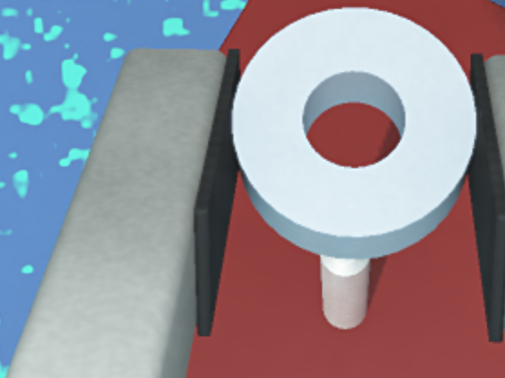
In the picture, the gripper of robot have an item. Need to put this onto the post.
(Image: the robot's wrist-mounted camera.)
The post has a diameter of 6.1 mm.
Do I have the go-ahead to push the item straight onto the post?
Yes. It's lined up and straight, so push it straight on.
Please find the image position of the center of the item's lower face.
(353, 147)
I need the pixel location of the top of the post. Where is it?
(345, 248)
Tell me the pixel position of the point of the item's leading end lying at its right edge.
(469, 149)
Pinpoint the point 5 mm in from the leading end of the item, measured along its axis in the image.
(353, 130)
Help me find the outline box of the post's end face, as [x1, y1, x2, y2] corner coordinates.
[330, 233, 360, 263]
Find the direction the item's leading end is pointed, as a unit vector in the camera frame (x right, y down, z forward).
[0.00, 0.37, 0.93]
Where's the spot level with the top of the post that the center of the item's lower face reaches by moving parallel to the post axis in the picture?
(351, 248)
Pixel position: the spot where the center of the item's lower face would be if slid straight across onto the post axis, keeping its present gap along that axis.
(346, 148)
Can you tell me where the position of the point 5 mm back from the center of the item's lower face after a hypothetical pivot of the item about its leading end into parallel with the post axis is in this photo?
(353, 130)
